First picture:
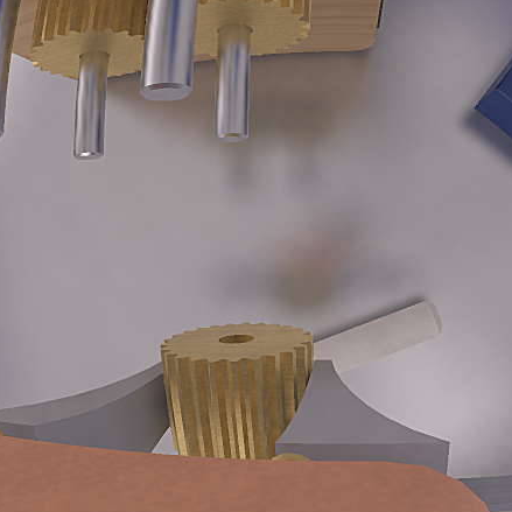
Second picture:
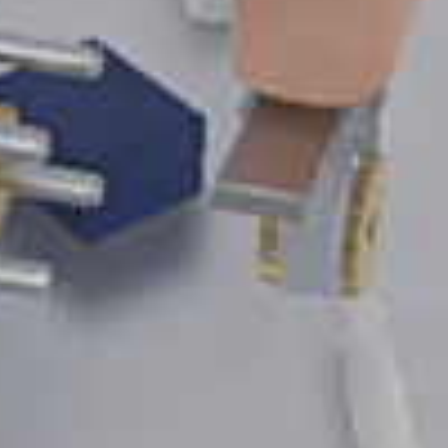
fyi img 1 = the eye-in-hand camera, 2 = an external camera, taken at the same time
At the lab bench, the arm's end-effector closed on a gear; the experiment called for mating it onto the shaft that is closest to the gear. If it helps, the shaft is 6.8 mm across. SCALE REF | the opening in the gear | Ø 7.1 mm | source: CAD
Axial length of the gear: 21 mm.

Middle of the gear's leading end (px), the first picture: (236, 339)
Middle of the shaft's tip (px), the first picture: (230, 139)
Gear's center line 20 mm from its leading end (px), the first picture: (243, 431)
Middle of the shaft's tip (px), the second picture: (99, 192)
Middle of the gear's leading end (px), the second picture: (275, 210)
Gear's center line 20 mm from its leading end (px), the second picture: (367, 226)
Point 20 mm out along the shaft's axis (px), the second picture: (188, 207)
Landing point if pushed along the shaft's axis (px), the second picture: (100, 179)
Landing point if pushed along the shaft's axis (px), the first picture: (231, 136)
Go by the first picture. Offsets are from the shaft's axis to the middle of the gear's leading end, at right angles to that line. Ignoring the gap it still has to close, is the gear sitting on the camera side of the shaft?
Yes
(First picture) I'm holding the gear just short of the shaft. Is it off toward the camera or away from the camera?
It's off toward the camera.
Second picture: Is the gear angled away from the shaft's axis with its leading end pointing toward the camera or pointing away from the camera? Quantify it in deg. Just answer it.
0°
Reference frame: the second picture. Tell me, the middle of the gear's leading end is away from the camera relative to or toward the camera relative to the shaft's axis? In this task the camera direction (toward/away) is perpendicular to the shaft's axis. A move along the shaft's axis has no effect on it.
Toward
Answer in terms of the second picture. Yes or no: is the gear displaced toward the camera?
Yes
